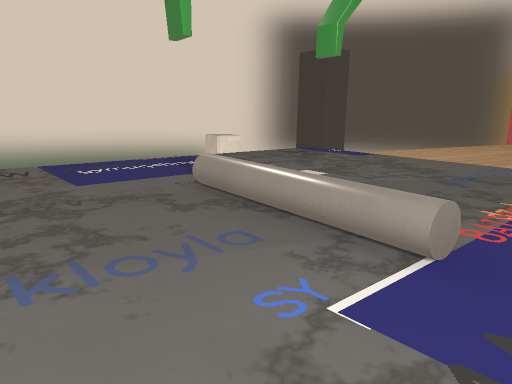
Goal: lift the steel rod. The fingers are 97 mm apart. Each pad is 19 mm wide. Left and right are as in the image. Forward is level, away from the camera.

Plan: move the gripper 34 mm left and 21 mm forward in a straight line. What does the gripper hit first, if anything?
Nothing
